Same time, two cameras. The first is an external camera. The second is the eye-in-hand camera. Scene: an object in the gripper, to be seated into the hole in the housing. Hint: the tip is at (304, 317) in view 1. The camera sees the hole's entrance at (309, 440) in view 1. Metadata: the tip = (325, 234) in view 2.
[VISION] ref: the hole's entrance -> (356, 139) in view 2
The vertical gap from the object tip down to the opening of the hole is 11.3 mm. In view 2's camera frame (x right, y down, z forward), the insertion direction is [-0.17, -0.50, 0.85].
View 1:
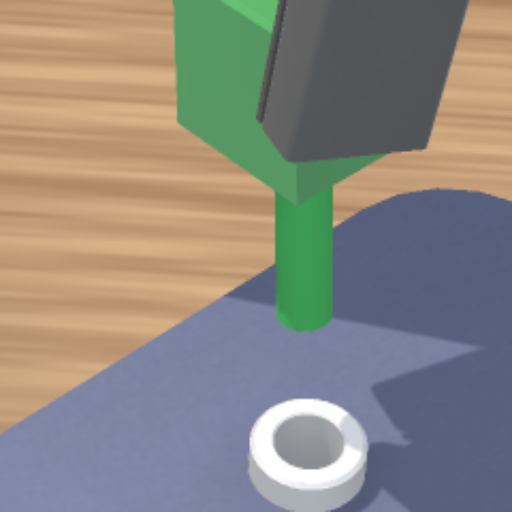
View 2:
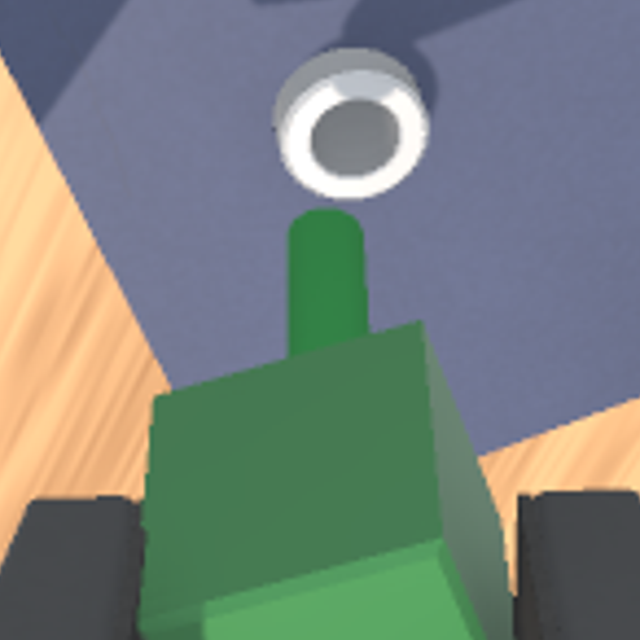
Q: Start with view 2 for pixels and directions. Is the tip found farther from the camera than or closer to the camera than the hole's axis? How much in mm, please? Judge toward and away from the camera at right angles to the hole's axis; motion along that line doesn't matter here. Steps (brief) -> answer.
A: View 2: tip at (325, 234), hole at (356, 139)
View 1: tip at (304, 317), hole at (309, 440)
Let g be the gap along the axis, d the offset away from view 2's camera, and s the offset to the right in view 2
s ≈ -3.5 mm
In view 2 it looks 4.9 mm out along the axis: 0.54 g + 0.84 d + 0.02 s = 4.9
In view 1 it looks 10.0 mm out along the axis: 0.64 g - 0.5 d - 0.58 s = 10.0
Solving: g = 11.4 mm, d = -1.4 mm
Answer: closer, 1.4 mm

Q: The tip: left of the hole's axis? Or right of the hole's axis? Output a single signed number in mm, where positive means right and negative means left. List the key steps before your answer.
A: Tip at (325, 234), hole at (356, 139)
Gap along the axis ≈ 11.3 mm
Pushed straight in, it lands at (299, 137)
Its miss has a component of 53.6 px left
Scale that way ≈ 15.36 px/mm
Offset = 53.6 / 15.36 = 3.5 mm
Answer: -3.5
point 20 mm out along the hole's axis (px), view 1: (322, 278)
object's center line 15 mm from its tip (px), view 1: (303, 175)
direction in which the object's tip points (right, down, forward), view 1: [0.04, 0.81, 0.58]
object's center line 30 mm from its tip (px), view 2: (336, 605)
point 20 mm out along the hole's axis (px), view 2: (413, 323)
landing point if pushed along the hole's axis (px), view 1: (297, 406)
